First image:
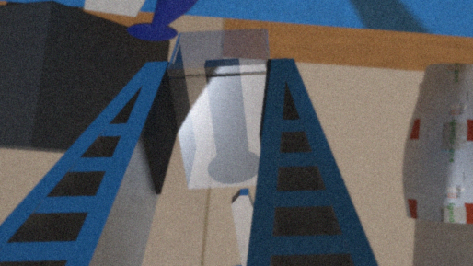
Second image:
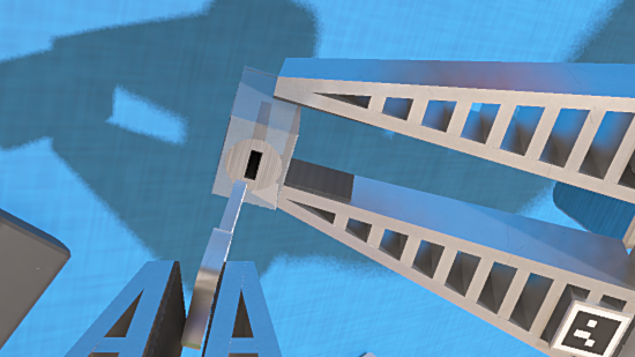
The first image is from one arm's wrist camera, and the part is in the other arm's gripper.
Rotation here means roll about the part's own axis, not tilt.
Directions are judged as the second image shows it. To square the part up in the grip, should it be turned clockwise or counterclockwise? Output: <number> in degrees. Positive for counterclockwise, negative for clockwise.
16
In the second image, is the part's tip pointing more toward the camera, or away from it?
Away
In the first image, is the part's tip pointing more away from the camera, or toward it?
Toward
